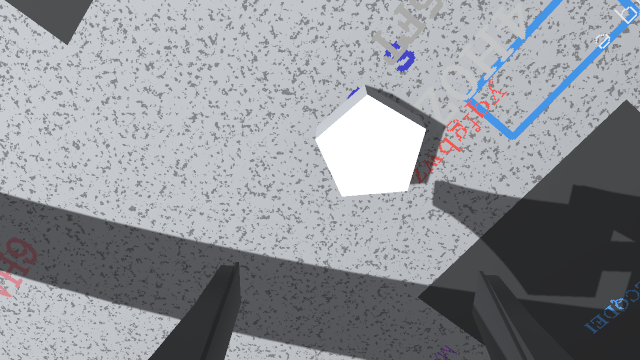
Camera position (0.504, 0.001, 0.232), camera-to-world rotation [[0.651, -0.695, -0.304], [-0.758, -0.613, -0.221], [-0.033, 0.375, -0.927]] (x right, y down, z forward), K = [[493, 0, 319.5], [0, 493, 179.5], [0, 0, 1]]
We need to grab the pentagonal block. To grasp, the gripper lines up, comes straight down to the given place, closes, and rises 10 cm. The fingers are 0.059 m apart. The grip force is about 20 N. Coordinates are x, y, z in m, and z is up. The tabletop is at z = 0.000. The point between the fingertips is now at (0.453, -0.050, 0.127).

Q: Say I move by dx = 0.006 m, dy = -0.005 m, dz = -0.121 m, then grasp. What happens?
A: It's held firmly, and lifts cleanly.

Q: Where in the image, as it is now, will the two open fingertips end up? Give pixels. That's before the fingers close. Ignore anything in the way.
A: (302, 137) and (426, 141)

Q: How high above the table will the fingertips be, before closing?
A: 0.007 m

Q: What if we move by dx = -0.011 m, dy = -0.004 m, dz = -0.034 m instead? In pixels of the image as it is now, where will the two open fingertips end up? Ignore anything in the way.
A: (247, 252) and (429, 259)

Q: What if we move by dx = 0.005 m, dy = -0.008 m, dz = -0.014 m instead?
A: (283, 259) and (496, 267)
